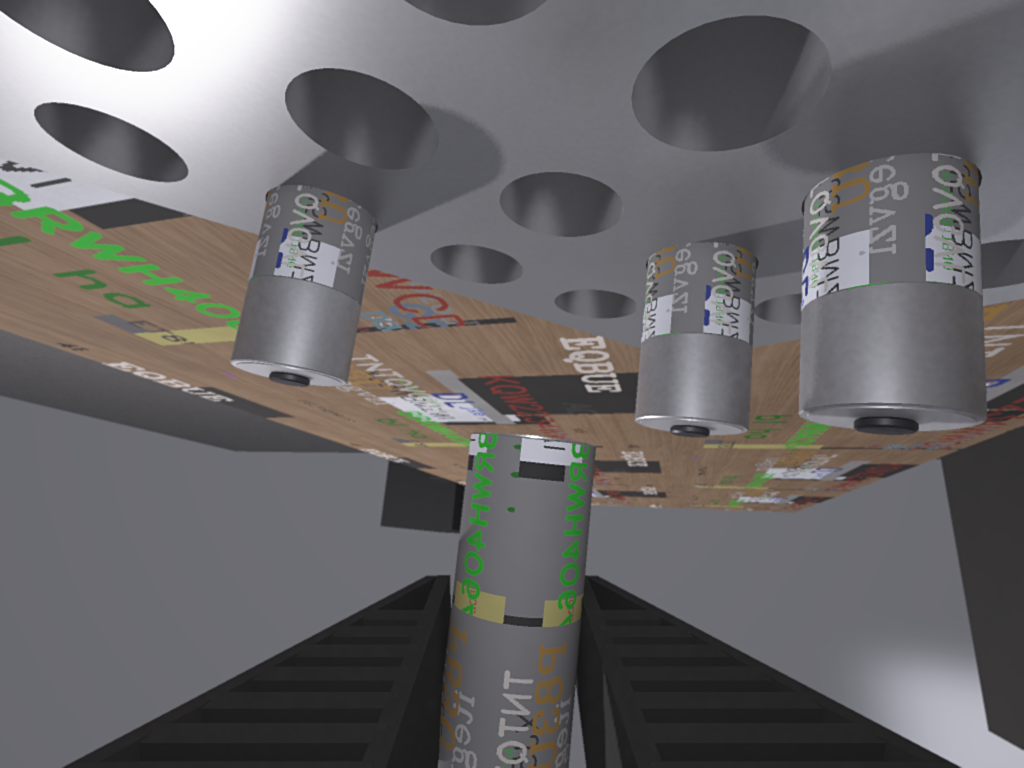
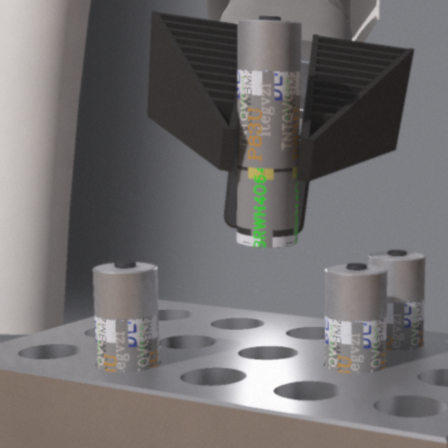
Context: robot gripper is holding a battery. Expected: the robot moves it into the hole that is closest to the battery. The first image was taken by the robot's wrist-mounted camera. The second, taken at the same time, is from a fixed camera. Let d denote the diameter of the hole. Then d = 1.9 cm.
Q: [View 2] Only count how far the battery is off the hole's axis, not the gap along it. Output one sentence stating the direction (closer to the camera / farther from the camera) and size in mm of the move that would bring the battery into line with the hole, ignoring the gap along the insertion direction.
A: Move it 3.0 mm farther from the camera.

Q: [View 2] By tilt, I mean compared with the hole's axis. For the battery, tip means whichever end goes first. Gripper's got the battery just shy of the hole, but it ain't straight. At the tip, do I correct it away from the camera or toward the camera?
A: Toward
